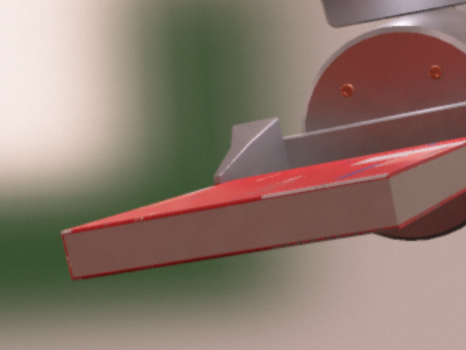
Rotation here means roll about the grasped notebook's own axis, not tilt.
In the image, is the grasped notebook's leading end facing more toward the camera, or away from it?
Toward
